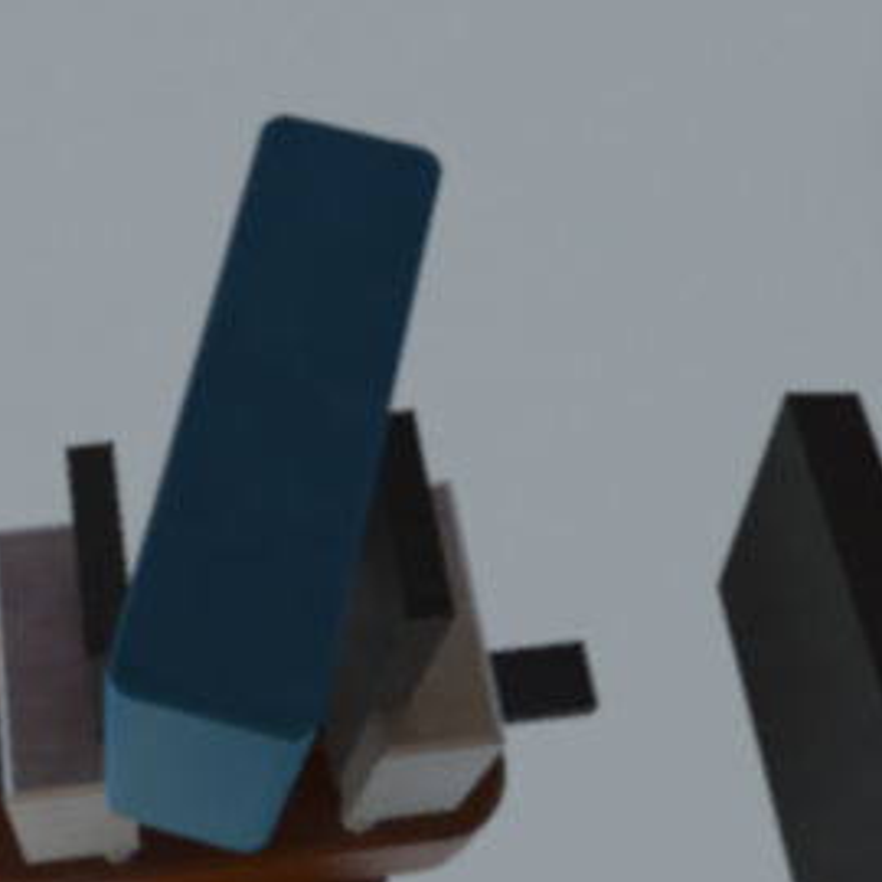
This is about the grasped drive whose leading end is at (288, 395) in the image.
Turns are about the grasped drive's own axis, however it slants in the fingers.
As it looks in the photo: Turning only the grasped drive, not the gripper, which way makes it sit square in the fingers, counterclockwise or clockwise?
counterclockwise
